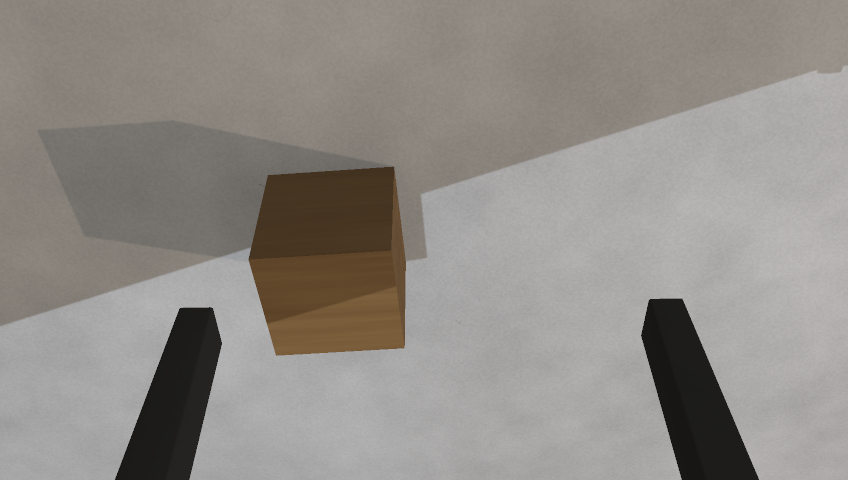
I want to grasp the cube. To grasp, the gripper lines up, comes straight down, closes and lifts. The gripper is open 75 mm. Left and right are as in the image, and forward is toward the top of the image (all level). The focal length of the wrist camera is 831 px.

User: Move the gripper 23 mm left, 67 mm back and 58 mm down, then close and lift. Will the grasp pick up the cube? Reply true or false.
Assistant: false

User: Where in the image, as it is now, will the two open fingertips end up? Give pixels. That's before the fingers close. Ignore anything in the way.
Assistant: [210, 342] and [477, 337]

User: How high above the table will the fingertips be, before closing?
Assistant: 17 mm

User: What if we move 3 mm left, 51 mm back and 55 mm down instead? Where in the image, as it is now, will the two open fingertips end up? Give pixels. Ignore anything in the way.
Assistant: [273, 309] and [555, 304]

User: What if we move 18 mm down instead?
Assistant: [234, 257] and [624, 250]

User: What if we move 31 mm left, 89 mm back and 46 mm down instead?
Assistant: [186, 424] and [448, 419]
